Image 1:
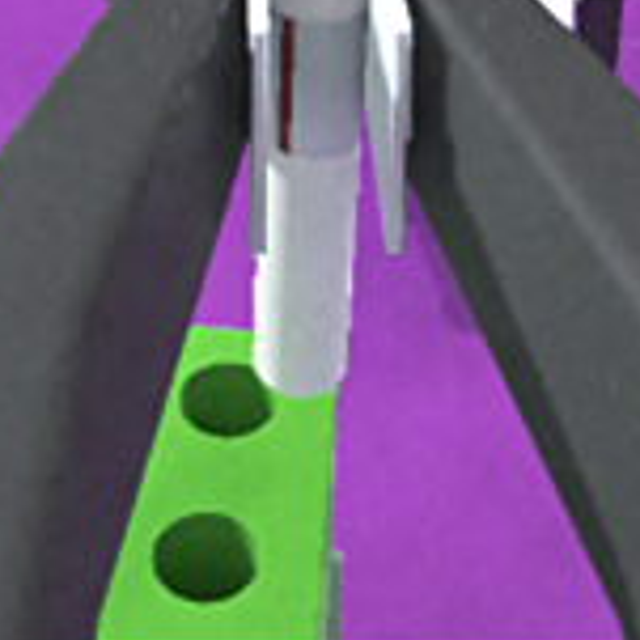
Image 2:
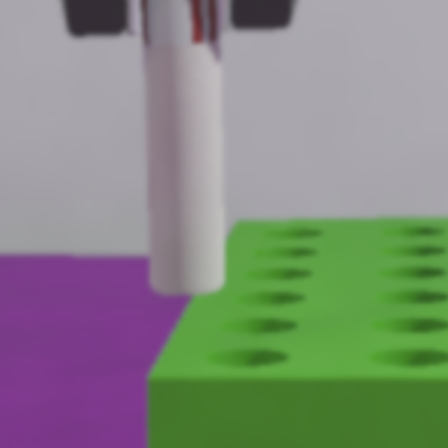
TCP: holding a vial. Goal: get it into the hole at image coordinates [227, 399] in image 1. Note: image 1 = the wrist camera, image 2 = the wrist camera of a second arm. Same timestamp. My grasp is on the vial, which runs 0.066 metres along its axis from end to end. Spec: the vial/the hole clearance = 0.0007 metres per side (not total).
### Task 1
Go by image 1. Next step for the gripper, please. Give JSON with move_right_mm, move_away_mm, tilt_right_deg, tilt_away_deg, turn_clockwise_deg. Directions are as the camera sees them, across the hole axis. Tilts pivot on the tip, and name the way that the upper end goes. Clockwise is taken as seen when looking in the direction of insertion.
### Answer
{"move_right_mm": -8.2, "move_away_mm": 3.7, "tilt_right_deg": -1, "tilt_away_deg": -2, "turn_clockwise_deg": 0}
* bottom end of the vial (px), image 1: (300, 367)
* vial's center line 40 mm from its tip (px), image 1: (314, 72)
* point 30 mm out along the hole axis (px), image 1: (227, 199)
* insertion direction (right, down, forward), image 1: [0.00, 0.87, 0.50]
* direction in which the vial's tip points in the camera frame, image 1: [-0.02, 0.88, 0.47]
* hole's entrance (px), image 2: (247, 357)
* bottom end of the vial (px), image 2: (187, 288)
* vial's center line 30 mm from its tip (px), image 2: (181, 64)
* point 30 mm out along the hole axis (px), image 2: (248, 134)
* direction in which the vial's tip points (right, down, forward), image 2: [0.07, 0.93, 0.36]
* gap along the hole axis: 9.1 mm
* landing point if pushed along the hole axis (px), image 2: (188, 353)
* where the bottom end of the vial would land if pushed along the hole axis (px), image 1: (298, 425)
